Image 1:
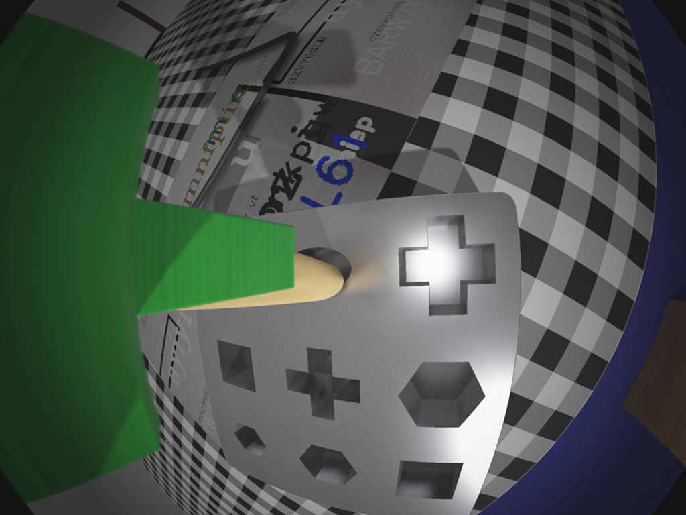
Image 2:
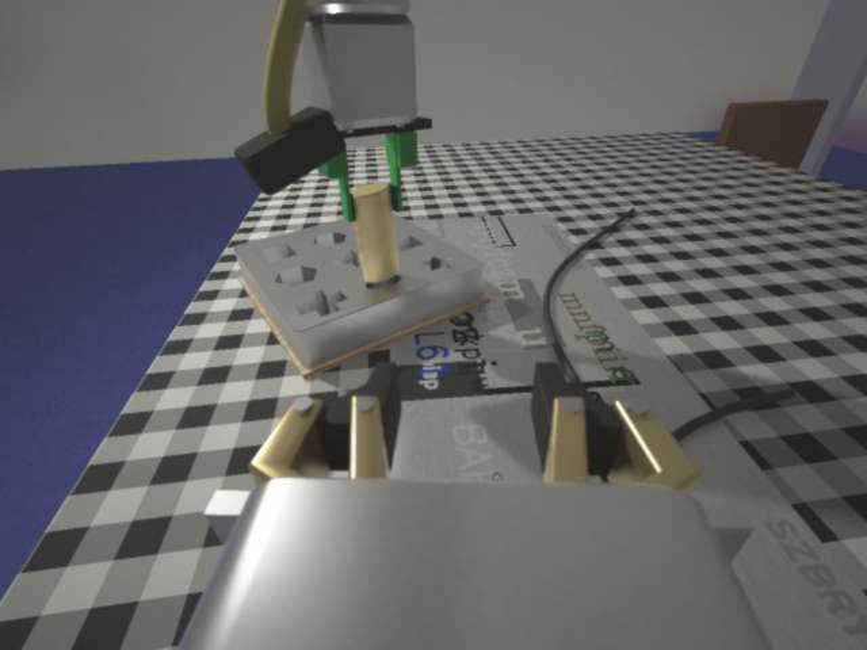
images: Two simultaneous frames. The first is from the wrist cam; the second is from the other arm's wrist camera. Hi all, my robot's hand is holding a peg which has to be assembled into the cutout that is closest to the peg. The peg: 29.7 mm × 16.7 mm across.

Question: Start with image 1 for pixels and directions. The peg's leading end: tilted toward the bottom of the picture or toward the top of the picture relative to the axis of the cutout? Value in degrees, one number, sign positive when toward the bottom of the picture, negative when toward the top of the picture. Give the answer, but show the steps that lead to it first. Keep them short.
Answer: Leading end at (308, 280)
10 mm back along its center line: (297, 279)
If it were straight, that would be at (295, 281)
The difference has a component of 2.5 px toward the top of the picture
At about 2.74 px/mm, that's 2.5 / 2.74 = 0.9 mm
Its tail end leans asin(0.9 / 10) = 5° that way, so its leading end points toward the bottom of the picture
So: 5
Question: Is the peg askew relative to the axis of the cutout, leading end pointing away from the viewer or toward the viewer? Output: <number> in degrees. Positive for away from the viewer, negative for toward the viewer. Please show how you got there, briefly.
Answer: If it were straight, the peg would be seen about 29° from end-on
It's seen about 23° from end-on
Its tail end leans 29 - 23 = 6° toward the viewer, so its leading end points away from the viewer
So: 6
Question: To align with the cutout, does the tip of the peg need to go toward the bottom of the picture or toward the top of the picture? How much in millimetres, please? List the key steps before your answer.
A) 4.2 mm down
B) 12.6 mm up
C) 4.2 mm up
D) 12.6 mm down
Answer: Leading end at (308, 280), cutout at (315, 269)
Gap along the axis ≈ 3.3 mm
Pushed straight in, it lands at (312, 279)
Its miss has a component of 10.1 px toward the bottom of the picture
Scale that way ≈ 2.43 px/mm
Offset = 10.1 / 2.43 = 4.2 mm
So: C
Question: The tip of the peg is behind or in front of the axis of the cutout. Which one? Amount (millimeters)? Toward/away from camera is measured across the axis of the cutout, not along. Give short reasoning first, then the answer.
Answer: Image 1: leading end at (308, 280), cutout at (315, 269)
Image 2: leading end at (382, 275), cutout at (383, 281)
Let g be the gap along the axis, d the offset away from image 1's camera, and s the offset downward in image 1
s ≈ 4.2 mm
In image 1 it looks 3.1 mm out along the axis: 0.45 g + 0.89 d - 0.04 s = 3.1
In image 2 it looks 5.1 mm out along the axis: 0.88 g + 0.24 d + 0.42 s = 5.1
Solving: g = 3.2 mm, d = 2.0 mm
So: 2.0 mm behind
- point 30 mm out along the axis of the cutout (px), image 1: (271, 270)
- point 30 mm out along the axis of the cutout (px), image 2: (379, 246)
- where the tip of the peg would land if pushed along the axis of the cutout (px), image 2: (382, 278)
